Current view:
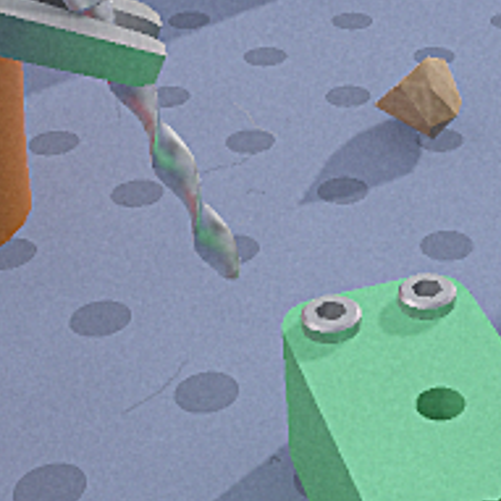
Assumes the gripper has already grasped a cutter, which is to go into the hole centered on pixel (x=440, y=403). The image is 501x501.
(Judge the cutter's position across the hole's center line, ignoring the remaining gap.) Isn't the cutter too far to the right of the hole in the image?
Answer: No
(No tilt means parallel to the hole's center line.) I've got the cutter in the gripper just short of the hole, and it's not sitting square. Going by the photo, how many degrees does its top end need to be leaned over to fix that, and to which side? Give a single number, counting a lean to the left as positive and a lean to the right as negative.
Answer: -19°
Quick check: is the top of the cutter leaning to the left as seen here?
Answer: Yes.
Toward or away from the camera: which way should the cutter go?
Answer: Toward the camera
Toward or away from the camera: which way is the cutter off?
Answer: Away from the camera
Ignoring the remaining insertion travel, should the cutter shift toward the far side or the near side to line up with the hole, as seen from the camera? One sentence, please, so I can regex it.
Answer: It should shift toward the near side.
